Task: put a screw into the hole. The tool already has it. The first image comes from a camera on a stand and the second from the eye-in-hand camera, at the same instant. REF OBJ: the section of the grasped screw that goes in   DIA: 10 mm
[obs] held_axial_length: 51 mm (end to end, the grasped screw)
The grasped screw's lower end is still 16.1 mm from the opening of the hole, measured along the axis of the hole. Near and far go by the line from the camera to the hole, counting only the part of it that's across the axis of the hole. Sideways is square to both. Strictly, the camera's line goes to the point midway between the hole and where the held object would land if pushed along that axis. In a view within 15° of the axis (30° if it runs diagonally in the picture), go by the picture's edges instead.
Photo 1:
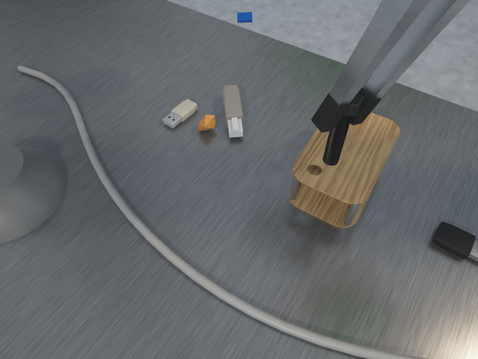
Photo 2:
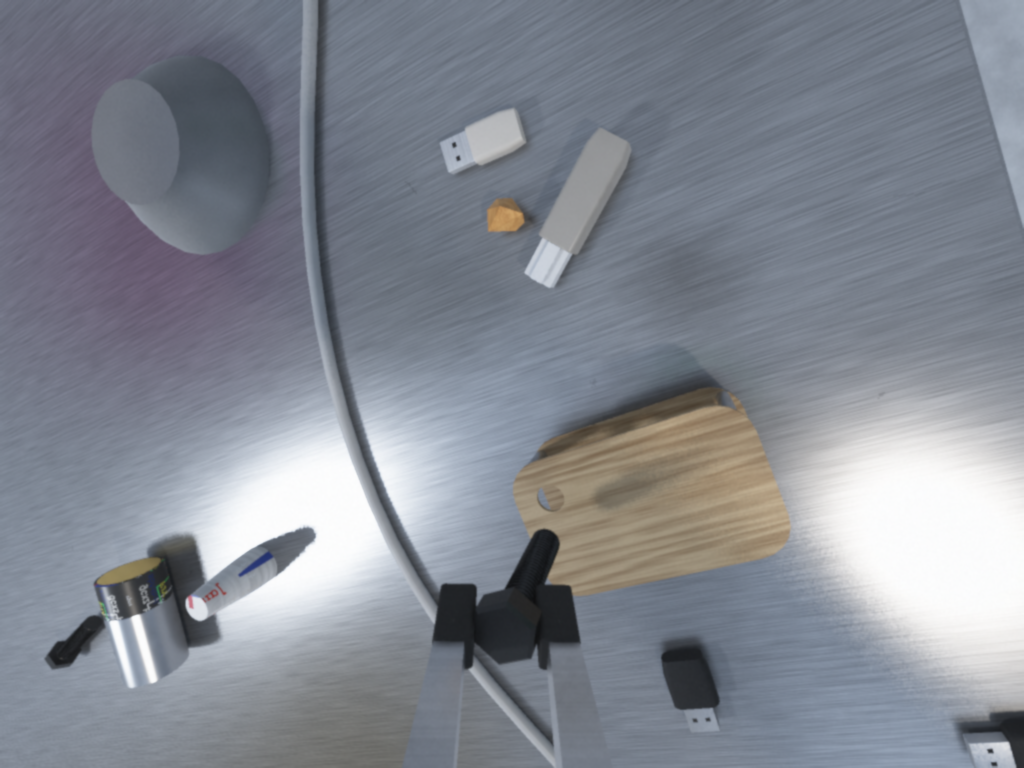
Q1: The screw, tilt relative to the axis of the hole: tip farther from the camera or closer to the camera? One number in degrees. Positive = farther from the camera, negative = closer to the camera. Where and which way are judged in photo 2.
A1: 2.2
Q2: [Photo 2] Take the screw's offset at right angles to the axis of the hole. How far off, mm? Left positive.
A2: -5.7 mm
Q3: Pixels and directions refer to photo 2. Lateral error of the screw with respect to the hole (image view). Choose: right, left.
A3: Right
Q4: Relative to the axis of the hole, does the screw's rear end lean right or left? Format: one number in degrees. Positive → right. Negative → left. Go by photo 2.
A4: 0.8
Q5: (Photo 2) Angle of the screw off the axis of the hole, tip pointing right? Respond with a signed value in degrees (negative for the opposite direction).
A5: -0.8
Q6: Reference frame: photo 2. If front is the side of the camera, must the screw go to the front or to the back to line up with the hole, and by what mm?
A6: To the front, 6.7 mm.
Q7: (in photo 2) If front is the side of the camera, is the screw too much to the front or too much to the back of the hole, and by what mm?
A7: Too much to the back, 6.7 mm.
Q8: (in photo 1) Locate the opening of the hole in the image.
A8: (314, 169)
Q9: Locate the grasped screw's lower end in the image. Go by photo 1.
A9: (330, 160)
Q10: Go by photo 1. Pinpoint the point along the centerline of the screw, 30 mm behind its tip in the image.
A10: (340, 125)
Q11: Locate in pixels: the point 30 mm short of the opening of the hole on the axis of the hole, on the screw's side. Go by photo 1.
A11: (322, 138)
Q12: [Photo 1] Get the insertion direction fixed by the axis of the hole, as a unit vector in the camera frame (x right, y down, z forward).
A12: [0.02, 0.60, 0.80]
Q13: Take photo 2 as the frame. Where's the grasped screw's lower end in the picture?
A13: (546, 541)
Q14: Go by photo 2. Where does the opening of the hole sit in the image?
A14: (550, 498)
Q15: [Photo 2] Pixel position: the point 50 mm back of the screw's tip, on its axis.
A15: (503, 633)
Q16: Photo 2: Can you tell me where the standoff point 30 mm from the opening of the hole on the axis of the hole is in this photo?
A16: (528, 536)
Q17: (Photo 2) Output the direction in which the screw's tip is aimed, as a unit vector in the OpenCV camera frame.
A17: [0.27, -0.16, 0.95]
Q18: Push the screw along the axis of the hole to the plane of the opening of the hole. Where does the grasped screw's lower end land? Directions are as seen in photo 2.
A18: (556, 521)
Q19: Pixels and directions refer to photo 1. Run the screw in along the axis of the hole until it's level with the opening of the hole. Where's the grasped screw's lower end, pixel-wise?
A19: (325, 175)
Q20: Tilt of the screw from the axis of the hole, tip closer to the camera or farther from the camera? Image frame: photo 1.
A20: closer
